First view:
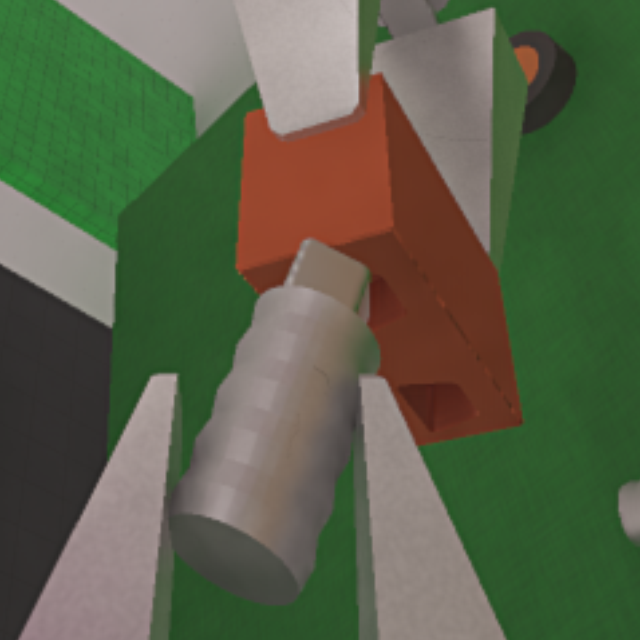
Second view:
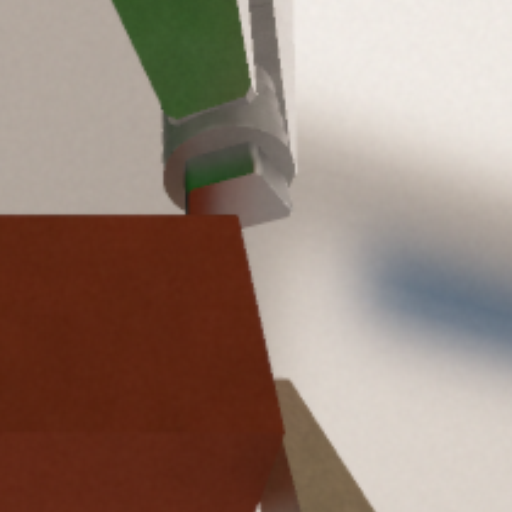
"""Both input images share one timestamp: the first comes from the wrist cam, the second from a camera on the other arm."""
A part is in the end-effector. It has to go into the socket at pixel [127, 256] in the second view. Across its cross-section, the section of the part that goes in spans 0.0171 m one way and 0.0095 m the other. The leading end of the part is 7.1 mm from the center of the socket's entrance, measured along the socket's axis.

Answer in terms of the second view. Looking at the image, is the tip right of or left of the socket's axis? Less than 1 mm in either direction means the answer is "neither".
right
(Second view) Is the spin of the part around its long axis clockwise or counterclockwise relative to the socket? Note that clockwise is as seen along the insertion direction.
clockwise
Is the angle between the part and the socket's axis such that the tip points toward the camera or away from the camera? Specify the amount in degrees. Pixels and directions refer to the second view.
toward, 20 deg
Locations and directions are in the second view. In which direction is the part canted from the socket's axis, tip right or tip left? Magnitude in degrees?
left, 4 deg
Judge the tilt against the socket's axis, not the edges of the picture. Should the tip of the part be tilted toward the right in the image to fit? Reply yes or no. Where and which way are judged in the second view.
yes
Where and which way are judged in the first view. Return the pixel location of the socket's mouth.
[364, 301]
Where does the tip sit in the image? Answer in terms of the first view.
[337, 281]
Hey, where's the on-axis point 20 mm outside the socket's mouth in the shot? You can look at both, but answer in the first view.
[371, 436]
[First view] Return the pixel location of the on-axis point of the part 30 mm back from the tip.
[252, 503]
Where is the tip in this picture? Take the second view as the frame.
[232, 205]
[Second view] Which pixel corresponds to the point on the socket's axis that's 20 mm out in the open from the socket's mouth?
[117, 149]
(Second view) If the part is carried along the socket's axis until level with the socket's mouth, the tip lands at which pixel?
[240, 245]
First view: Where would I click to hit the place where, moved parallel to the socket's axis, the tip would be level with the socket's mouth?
[336, 236]
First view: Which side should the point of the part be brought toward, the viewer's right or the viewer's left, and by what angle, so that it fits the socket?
The viewer's left, 20°
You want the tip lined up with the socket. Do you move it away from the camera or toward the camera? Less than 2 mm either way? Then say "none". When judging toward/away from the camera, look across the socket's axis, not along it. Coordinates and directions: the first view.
away
